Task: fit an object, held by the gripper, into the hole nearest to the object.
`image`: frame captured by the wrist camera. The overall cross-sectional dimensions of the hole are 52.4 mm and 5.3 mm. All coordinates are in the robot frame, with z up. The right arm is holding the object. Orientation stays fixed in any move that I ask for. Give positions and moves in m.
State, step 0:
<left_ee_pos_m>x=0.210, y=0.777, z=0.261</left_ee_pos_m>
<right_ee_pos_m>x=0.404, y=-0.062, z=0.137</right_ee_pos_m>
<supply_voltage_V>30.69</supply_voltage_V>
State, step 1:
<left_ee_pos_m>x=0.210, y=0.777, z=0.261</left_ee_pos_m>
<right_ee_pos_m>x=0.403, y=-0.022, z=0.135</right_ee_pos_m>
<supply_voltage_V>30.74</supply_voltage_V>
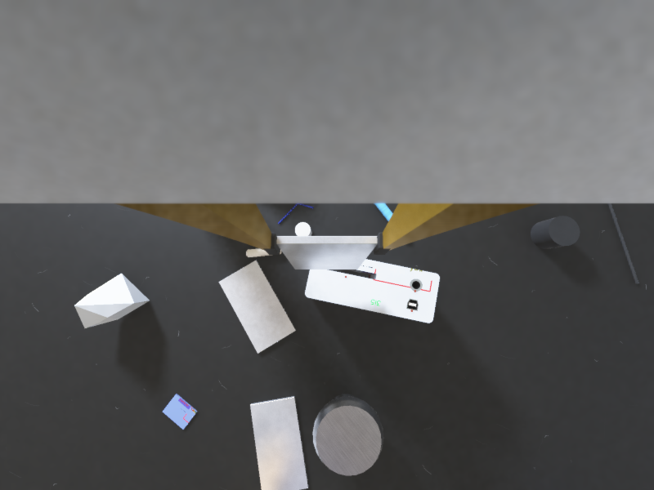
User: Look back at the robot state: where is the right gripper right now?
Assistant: x=0.403, y=-0.022, z=0.135
